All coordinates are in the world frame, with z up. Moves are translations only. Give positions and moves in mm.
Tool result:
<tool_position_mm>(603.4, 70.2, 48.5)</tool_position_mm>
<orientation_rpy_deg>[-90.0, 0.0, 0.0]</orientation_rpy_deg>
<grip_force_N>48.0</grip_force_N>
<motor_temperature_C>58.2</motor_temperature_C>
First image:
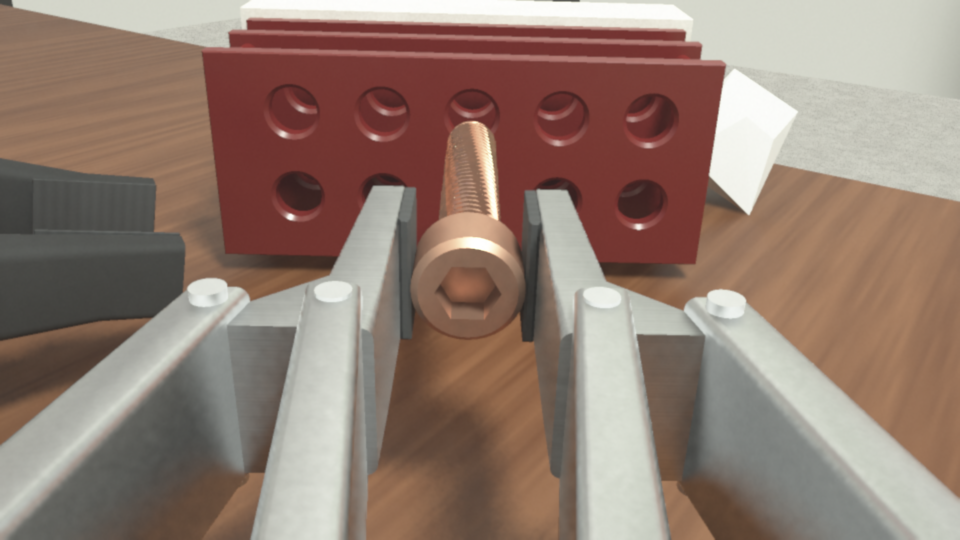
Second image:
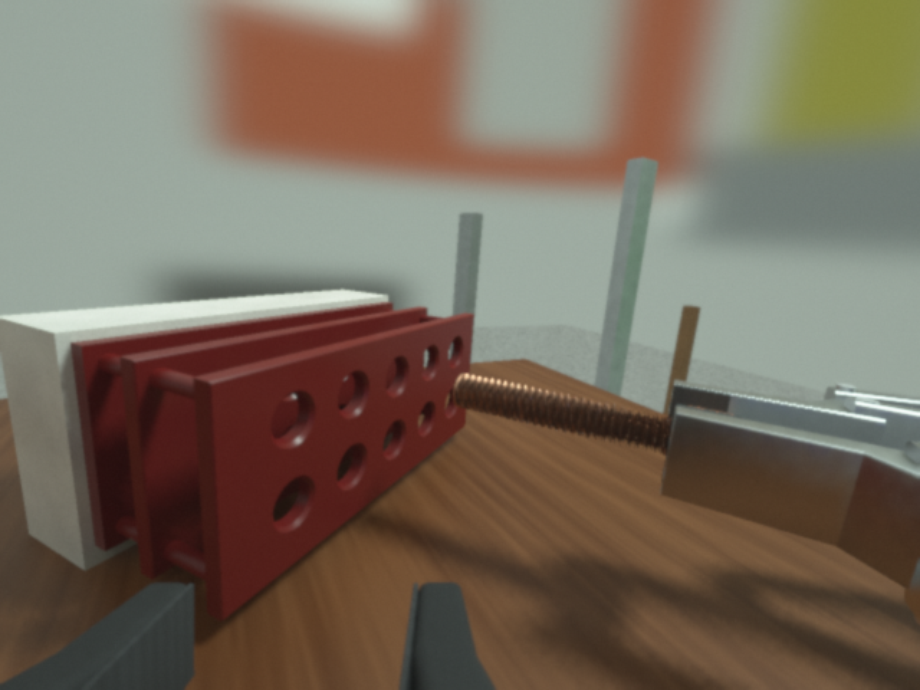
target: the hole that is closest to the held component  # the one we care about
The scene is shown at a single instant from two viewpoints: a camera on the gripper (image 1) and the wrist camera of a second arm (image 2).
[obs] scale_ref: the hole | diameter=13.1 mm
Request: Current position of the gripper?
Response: (603.4, 70.2, 48.5)
